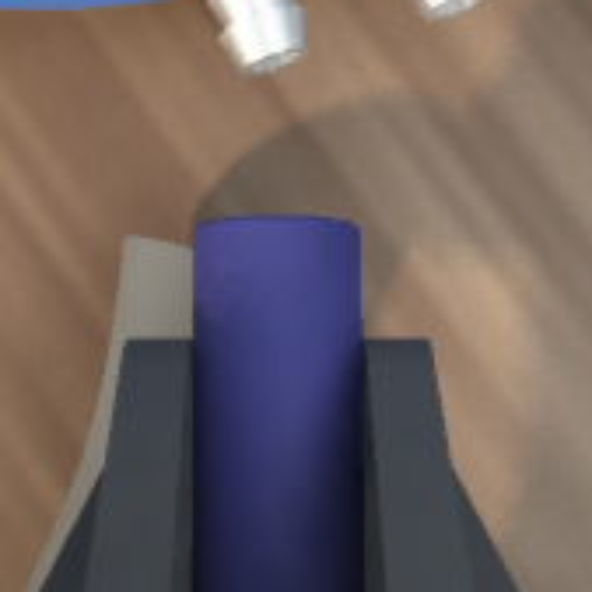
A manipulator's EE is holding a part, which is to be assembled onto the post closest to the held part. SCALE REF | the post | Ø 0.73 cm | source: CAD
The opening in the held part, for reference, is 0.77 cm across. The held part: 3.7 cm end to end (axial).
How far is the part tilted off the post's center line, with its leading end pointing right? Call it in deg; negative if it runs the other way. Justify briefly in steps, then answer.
Leading end at (276, 227)
20 mm back along its center line: (277, 487)
If it were straight, that would be at (355, 475)
The difference has a component of 77.3 px left
At about 13.14 px/mm, that's 77.3 / 13.14 = 5.9 mm
Its back end leans asin(5.9 / 20) = 17° that way, so its leading end points right
=> 17
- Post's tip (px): (275, 62)
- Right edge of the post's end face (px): (309, 50)
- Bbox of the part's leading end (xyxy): [192, 214, 360, 239]
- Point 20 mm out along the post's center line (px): (353, 303)
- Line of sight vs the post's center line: 76°
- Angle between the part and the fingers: 44°
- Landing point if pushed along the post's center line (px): (228, 77)
